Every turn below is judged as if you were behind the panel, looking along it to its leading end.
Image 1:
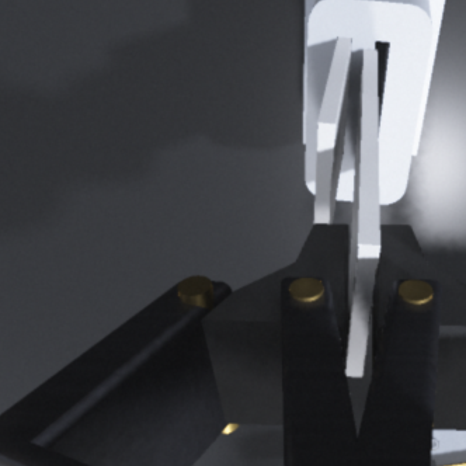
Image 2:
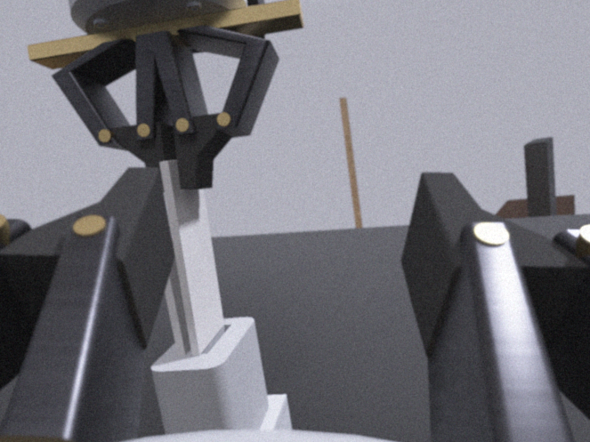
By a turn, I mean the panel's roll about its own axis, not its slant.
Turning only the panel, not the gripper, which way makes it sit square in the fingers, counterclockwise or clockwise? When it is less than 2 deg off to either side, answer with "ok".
counterclockwise
